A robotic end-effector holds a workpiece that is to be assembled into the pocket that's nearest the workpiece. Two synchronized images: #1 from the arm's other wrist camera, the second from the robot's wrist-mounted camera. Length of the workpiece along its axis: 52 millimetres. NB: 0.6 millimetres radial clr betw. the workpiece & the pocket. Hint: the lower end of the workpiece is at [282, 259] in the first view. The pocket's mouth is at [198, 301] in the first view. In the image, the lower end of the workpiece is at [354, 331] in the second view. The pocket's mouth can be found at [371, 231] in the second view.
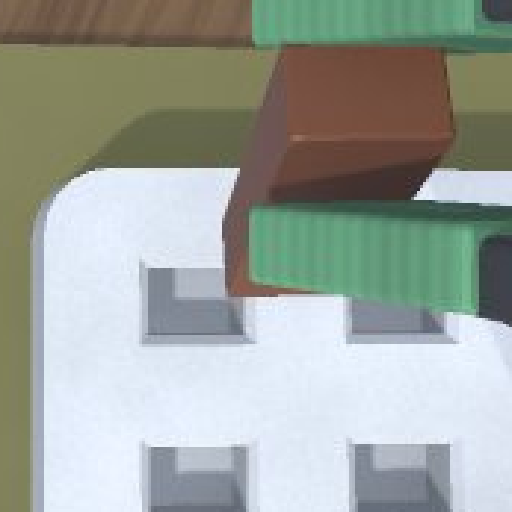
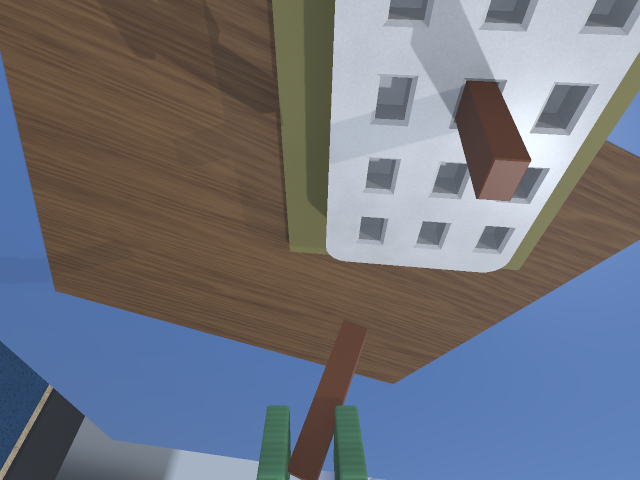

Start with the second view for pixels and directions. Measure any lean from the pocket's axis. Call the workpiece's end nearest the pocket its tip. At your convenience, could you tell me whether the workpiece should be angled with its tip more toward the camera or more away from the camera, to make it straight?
Away
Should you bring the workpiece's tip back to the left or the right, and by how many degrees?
The left, 17°
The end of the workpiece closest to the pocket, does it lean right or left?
It leans right.
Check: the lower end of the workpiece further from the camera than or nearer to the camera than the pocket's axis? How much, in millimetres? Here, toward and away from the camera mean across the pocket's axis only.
0 mm
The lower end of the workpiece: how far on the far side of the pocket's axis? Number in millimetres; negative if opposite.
0
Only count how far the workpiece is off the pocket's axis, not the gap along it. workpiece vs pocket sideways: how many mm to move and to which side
6 mm, right
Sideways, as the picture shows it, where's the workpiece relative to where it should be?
Too far left
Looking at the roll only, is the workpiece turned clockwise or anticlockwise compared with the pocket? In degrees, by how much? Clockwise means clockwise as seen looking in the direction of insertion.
0 degrees
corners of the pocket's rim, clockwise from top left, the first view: [149, 267], [246, 267], [247, 335], [149, 335]
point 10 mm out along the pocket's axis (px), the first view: [212, 302]
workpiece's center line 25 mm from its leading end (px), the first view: [317, 190]
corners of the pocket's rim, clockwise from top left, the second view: [361, 218], [384, 220], [380, 242], [358, 241]
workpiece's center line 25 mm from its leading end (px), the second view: [331, 395]
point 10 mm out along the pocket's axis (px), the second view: [371, 247]
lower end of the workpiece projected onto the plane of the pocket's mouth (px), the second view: [358, 231]
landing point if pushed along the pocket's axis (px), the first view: [194, 262]
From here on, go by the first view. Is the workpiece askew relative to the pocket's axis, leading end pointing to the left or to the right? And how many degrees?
6 degrees right
